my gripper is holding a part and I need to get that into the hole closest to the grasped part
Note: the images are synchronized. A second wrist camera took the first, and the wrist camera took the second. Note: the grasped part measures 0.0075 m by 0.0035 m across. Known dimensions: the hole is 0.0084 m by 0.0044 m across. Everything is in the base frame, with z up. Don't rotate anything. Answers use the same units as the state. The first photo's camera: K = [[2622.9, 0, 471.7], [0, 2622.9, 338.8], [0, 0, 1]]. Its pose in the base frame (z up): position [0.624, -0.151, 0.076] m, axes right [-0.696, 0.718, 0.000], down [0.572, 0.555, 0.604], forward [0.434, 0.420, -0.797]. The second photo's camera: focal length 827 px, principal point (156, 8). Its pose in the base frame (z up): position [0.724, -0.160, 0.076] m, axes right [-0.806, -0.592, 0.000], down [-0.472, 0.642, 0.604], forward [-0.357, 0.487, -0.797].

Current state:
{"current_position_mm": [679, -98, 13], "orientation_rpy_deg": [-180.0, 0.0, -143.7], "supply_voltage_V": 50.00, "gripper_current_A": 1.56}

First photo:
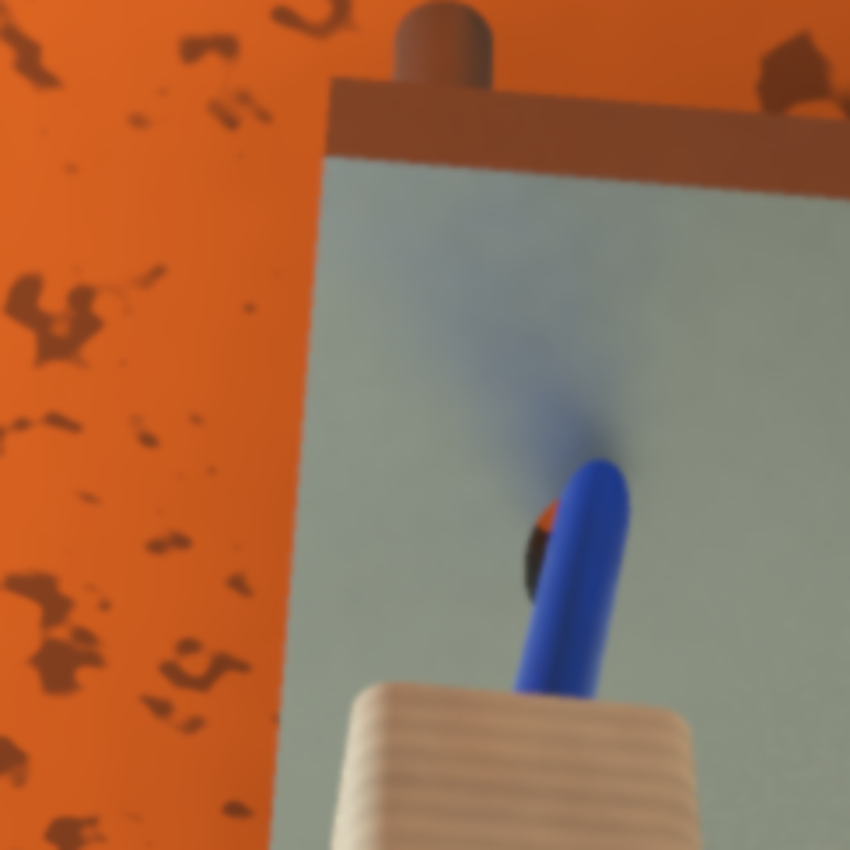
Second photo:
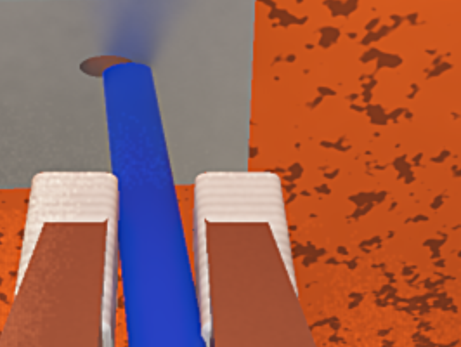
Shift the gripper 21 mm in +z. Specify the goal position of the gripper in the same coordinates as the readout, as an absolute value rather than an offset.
[679, -98, 34]

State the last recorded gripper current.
1.56 A

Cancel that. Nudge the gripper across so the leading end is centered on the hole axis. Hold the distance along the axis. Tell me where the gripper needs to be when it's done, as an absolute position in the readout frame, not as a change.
[682, -97, 13]
